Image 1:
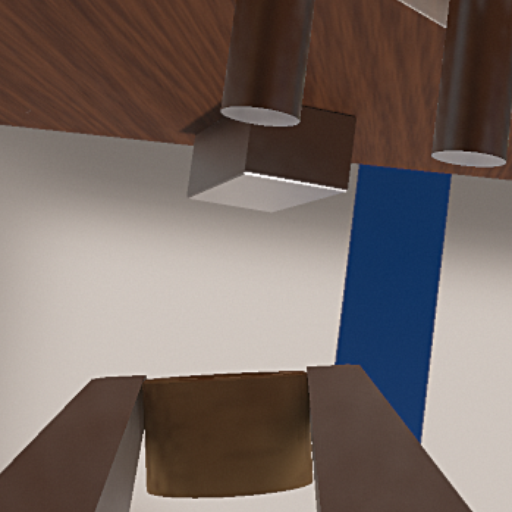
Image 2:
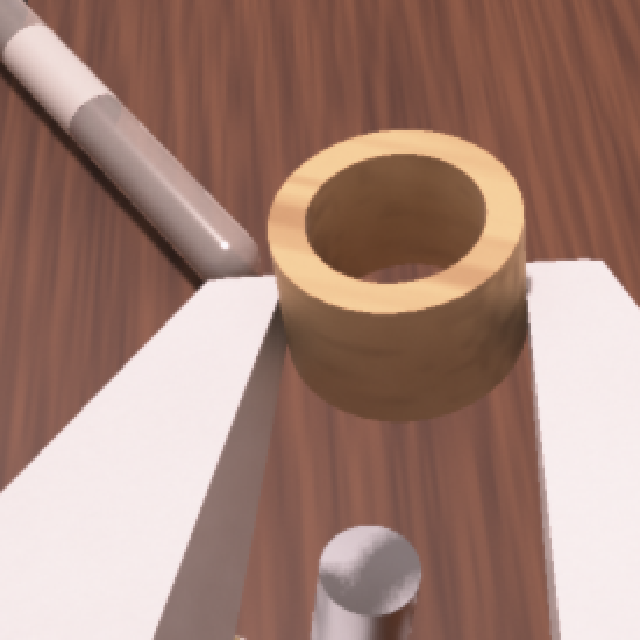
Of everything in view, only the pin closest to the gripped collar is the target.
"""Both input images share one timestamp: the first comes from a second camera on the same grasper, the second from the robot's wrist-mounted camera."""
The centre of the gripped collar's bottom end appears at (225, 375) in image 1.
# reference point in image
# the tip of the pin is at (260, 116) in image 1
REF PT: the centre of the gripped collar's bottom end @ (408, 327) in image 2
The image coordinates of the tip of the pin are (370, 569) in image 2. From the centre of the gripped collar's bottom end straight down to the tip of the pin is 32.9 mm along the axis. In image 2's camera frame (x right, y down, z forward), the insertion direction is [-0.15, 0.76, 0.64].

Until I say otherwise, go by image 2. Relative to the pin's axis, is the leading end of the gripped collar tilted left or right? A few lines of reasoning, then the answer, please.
Leading end at (408, 327)
10 mm back along its center line: (399, 247)
If it were straight, that would be at (420, 248)
The difference has a component of 21.2 px left
At about 12.03 px/mm, that's 21.2 / 12.03 = 1.8 mm
Its back end leans asin(1.8 / 10) = 10° that way, so its leading end points right
Answer: right
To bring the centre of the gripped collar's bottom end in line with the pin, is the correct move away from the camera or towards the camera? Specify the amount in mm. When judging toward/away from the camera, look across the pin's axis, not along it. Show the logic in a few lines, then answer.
Image 2: leading end at (408, 327), pin at (370, 569)
Image 1: leading end at (225, 375), pin at (260, 116)
Let g be the gap along the axis, d the offset away from image 2's camera, and s the offset to the right in image 2
s ≈ -0.1 mm
In image 2 it looks 20.4 mm out along the axis: 0.54 g + 0.84 d = 20.4
In image 1 it looks 32.9 mm out along the axis: 0.98 g + 0.21 d - 0.01 s = 32.9
Solving: g = 32.9 mm, d = 3.1 mm
Answer: towards, 3.1 mm
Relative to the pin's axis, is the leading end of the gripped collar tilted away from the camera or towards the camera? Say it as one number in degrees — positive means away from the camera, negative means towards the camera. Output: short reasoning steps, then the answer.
If it were straight, the gripped collar would be seen about 41° from end-on
It's seen about 41° from end-on
Its back end leans 41 - 41 = 0°
Answer: 0
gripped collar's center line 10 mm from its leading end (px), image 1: (228, 455)
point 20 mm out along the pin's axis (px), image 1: (239, 272)
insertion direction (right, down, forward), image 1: [0.13, -0.99, 0.10]
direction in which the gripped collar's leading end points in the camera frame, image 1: [-0.05, -0.99, 0.09]
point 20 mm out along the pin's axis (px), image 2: (390, 447)
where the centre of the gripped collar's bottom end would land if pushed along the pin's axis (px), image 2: (373, 541)
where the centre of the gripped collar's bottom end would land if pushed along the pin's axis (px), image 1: (258, 121)
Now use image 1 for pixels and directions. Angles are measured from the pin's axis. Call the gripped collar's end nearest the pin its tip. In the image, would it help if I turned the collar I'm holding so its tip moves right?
Yes
